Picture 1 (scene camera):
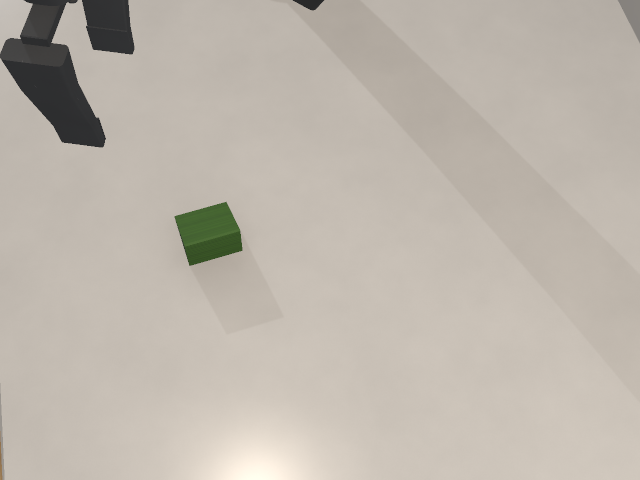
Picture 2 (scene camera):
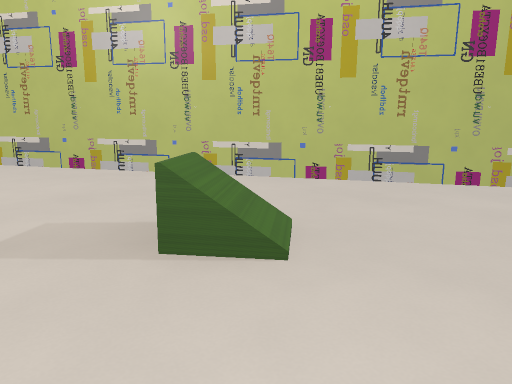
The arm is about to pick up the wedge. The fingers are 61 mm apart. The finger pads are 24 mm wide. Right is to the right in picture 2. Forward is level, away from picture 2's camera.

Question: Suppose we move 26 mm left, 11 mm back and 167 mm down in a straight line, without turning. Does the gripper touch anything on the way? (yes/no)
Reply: yes
